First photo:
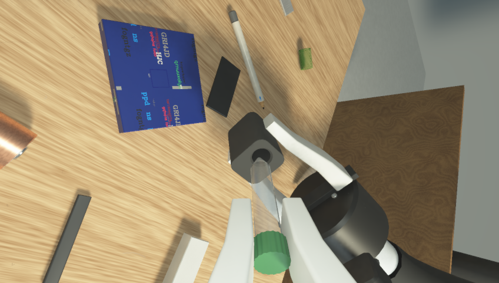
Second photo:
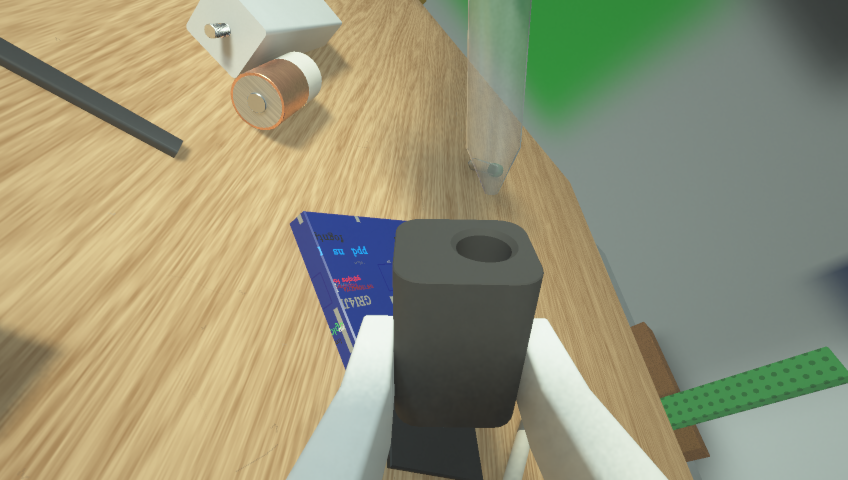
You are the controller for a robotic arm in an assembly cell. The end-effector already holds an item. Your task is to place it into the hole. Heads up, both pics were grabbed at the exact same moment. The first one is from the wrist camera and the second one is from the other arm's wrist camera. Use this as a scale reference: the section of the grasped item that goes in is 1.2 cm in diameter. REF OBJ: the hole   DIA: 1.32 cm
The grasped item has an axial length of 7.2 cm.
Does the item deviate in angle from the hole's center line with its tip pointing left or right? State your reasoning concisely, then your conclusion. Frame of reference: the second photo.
Tip at (491, 192)
30 mm back along its center line: (497, 51)
If it were straight, that would be at (508, 52)
The difference has a component of 11.2 px left
At about 5.08 px/mm, that's 11.2 / 5.08 = 2.2 mm
Its rear end leans asin(2.2 / 30) = 4° that way, so its tip points right
Answer: Right
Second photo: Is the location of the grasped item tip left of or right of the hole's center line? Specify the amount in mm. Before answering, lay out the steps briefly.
Tip at (491, 192), hole at (484, 244)
Gap along the axis ≈ 10.2 mm
Pushed straight in, it lands at (486, 230)
Its miss has a component of 0.7 px right
Scale that way ≈ 4.18 px/mm
Offset = 0.7 / 4.18 = 0.2 mm
Answer: Right, 0.2 mm
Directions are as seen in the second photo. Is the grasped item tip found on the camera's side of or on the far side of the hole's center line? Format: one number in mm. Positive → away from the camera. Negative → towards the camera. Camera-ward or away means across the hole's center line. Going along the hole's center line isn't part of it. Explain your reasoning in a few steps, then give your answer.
The second photo: tip at (491, 192), hole at (484, 244)
The first photo: tip at (259, 159), hole at (261, 157)
Let g be the gap along the axis, d the offset away from the second photo's camera, and s the offset to the right in the second photo
s ≈ 0.2 mm
In the second photo it looks 12.2 mm out along the axis: 0.87 g + 0.5 d = 12.2
In the first photo it looks 0.6 mm out along the axis: 0.58 g - 0.78 d - 0.24 s = 0.6
Solving: g = 10.2 mm, d = 6.7 mm
Answer: +6.7
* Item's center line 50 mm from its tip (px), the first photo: (266, 219)
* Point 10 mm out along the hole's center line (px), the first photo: (264, 165)
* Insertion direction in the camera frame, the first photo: [-0.11, -0.52, 0.85]
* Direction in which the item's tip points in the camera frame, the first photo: [-0.02, -0.52, 0.85]
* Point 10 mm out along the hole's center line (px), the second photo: (489, 205)
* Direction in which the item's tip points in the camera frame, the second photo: [0.05, 0.88, 0.47]
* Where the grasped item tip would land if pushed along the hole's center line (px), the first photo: (256, 150)
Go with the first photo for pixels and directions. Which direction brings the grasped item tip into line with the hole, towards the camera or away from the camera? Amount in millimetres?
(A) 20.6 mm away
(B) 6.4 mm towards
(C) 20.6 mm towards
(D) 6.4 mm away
D
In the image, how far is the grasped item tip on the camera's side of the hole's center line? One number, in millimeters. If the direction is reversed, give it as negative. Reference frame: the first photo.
+6.4
